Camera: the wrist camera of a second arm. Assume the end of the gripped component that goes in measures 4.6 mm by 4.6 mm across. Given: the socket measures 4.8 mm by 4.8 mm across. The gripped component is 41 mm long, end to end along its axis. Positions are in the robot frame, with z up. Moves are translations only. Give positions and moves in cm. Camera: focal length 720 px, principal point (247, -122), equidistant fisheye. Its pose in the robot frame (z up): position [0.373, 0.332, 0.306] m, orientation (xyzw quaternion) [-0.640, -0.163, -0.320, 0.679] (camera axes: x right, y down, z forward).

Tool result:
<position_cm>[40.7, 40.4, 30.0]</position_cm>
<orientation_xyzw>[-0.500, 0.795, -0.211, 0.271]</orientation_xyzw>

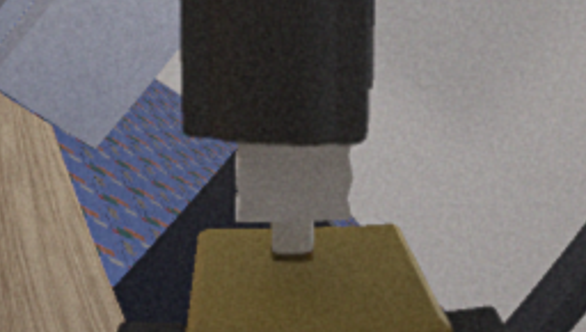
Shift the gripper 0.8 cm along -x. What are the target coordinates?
[39.9, 40.4, 30.0]

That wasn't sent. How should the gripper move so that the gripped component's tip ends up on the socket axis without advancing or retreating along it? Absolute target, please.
[40.8, 40.7, 30.0]

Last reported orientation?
[-0.500, 0.795, -0.211, 0.271]
